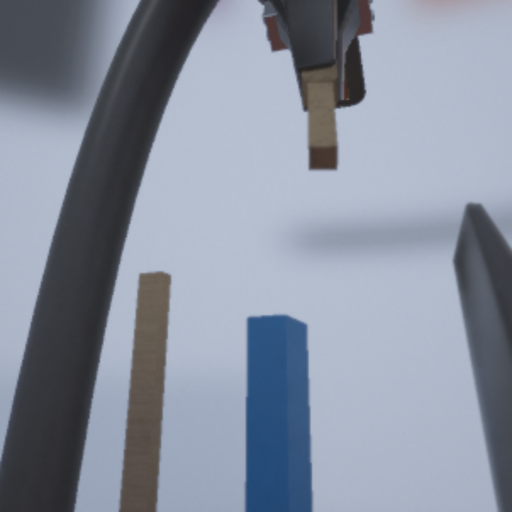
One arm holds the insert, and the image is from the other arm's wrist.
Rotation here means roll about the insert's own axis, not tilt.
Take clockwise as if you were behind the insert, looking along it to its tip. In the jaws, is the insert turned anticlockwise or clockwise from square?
Anticlockwise
